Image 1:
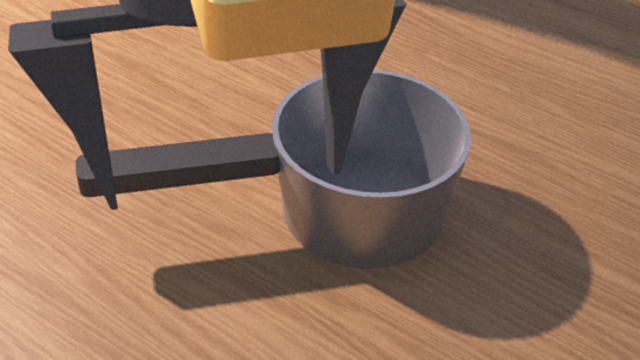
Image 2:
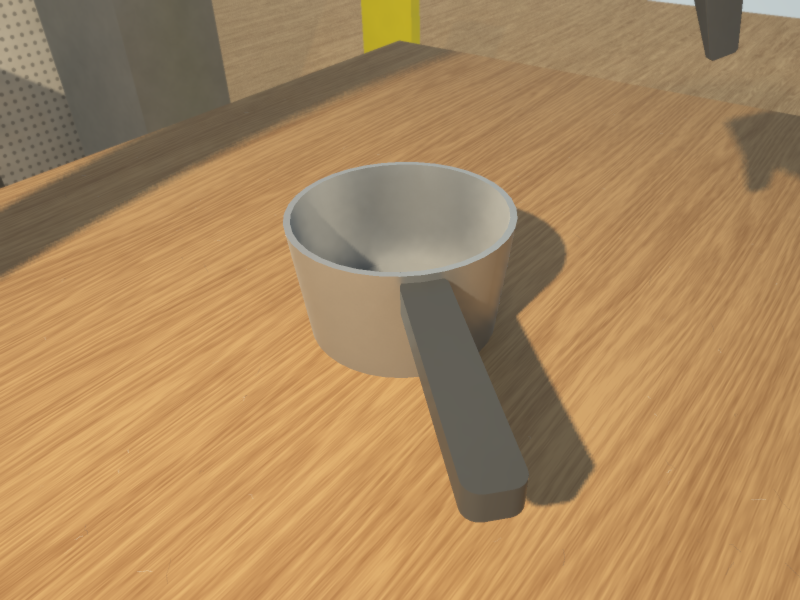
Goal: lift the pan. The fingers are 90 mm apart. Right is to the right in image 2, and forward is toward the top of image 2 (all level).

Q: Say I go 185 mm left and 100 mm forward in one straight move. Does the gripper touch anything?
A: No.
